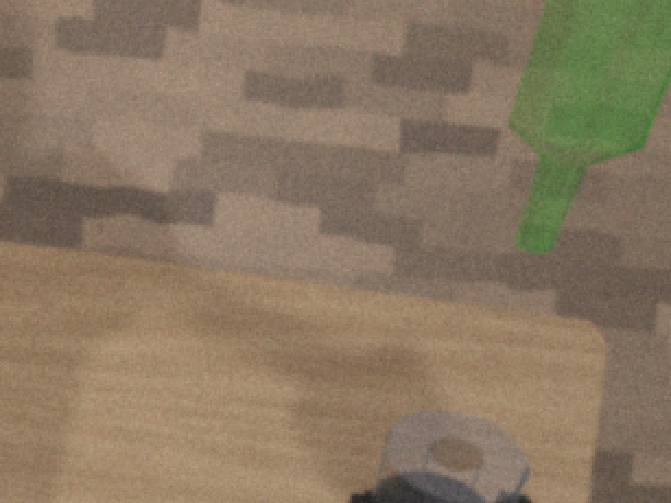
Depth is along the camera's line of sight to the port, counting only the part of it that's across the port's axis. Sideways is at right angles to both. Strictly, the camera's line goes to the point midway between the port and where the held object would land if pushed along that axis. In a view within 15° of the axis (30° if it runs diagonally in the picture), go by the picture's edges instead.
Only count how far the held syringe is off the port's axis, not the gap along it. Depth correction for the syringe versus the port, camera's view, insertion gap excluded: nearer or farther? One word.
nearer
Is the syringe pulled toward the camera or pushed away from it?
pushed
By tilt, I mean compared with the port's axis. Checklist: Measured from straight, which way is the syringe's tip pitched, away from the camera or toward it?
The tip is pitched 10° toward the camera.
